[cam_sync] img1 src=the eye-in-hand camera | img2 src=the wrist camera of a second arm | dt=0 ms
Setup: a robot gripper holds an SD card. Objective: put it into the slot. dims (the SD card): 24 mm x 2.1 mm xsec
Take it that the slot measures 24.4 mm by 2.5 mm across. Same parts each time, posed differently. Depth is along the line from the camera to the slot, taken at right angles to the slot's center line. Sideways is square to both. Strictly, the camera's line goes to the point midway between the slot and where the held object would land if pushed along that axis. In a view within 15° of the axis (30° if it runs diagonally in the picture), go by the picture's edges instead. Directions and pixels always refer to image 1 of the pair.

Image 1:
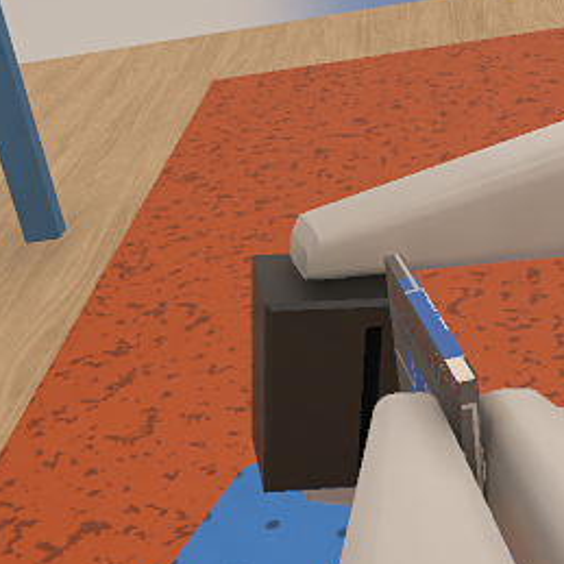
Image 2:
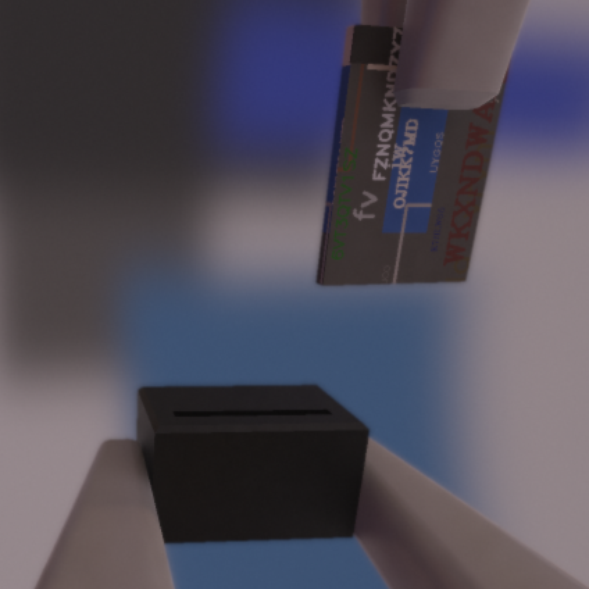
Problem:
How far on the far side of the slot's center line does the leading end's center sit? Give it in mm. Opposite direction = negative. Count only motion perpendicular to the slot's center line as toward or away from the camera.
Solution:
-18

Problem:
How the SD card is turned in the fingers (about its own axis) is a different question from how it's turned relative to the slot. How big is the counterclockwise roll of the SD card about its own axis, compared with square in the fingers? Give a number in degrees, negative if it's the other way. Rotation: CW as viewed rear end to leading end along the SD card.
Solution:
+10
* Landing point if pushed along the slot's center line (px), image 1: (371, 281)
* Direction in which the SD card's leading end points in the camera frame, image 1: [-0.15, -0.51, 0.85]

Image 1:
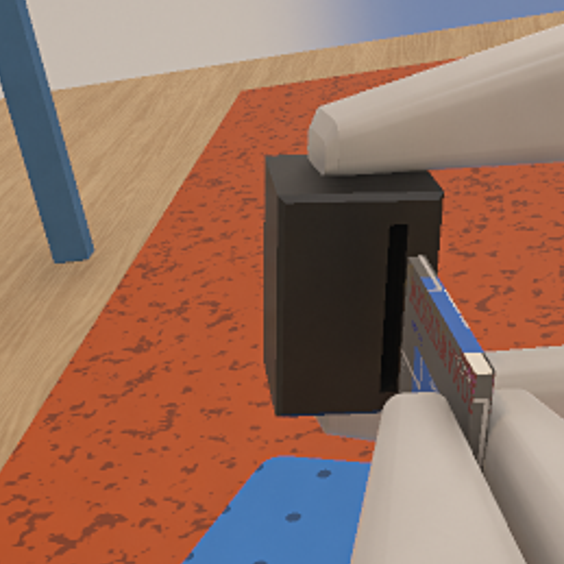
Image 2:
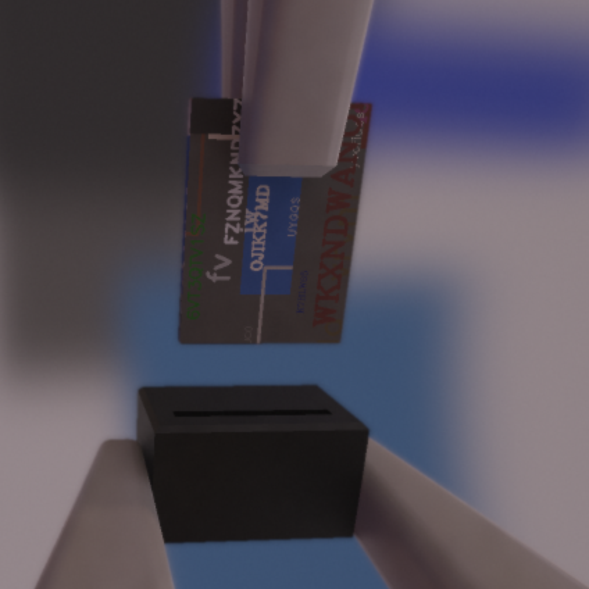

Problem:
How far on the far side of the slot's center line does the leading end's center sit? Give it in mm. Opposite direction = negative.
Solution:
0

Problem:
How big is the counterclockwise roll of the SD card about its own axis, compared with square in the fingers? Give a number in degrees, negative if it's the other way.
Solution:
0
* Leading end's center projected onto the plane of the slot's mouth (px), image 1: (393, 311)
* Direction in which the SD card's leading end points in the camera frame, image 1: [-0.11, -0.49, 0.86]

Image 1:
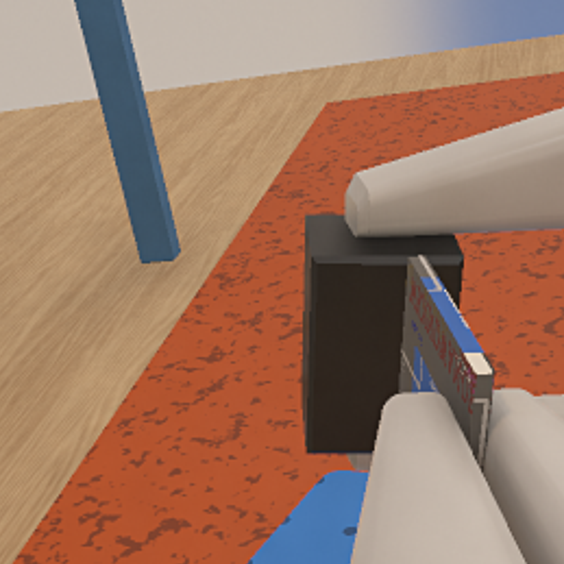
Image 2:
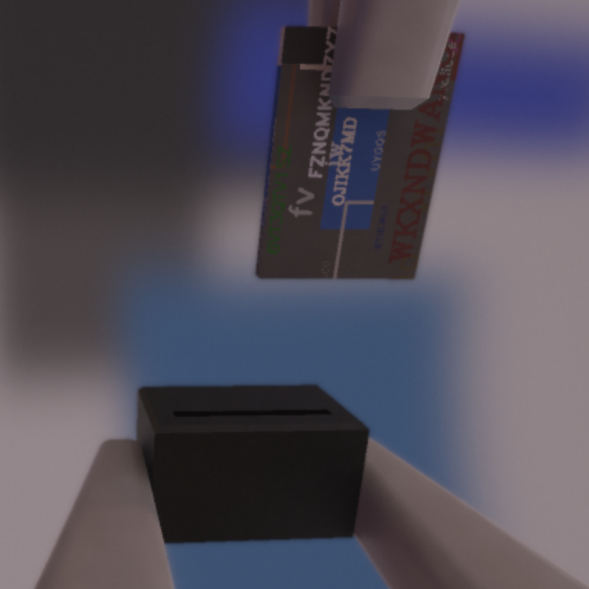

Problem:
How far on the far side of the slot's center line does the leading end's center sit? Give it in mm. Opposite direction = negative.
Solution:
-13

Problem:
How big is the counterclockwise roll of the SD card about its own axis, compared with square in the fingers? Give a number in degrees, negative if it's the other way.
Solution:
0
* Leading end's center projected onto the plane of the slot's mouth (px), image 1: (392, 287)
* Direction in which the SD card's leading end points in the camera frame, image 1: [-0.11, -0.49, 0.86]

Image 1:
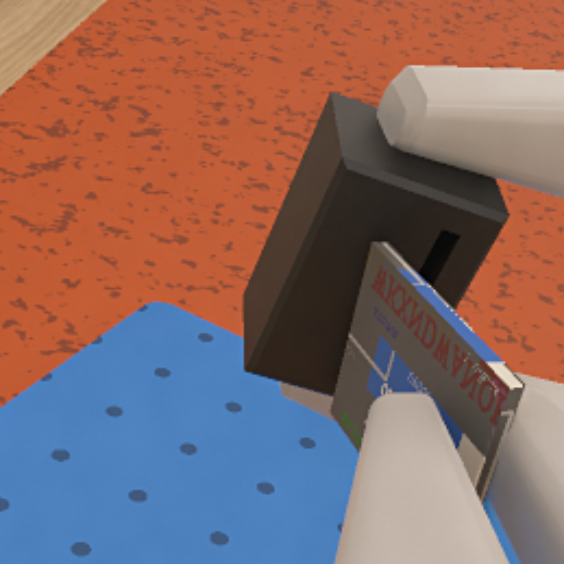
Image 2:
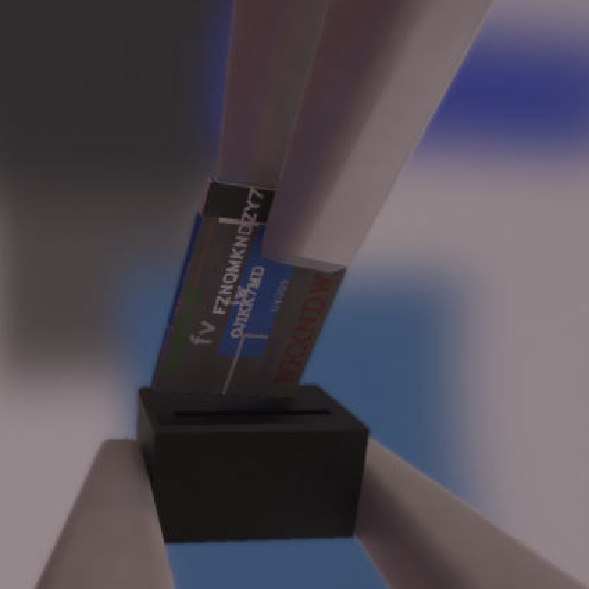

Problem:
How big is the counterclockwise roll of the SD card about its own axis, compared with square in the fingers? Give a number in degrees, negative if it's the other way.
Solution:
-10
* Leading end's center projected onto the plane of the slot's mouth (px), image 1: (355, 322)
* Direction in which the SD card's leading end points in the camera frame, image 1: [-0.36, -0.57, 0.74]
